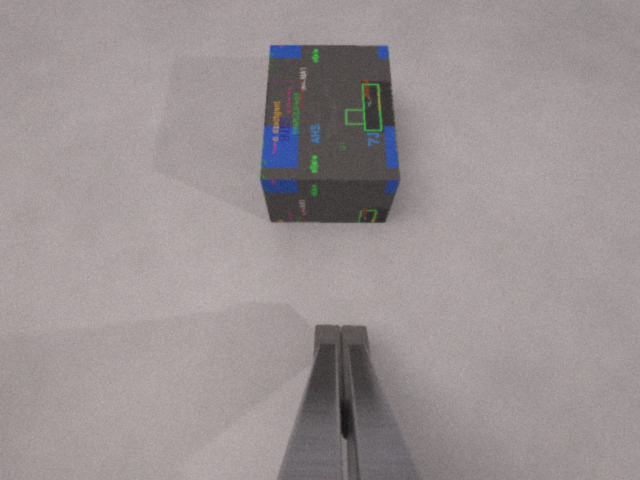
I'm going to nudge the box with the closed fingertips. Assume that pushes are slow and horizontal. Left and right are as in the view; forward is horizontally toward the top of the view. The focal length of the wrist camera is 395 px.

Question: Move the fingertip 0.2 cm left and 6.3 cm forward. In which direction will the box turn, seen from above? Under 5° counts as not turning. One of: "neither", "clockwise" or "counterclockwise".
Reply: neither

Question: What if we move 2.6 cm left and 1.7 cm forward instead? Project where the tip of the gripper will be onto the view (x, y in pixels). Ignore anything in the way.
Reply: (272, 297)

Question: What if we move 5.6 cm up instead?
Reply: (351, 306)
